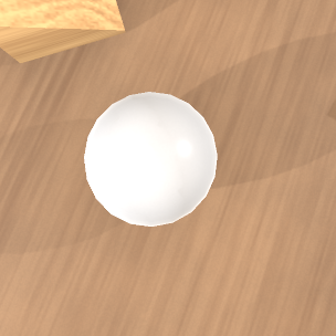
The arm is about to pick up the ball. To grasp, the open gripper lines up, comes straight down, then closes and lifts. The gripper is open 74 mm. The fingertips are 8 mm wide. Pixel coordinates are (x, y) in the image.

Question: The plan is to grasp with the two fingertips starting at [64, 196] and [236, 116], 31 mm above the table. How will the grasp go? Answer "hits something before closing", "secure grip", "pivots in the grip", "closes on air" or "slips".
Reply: secure grip
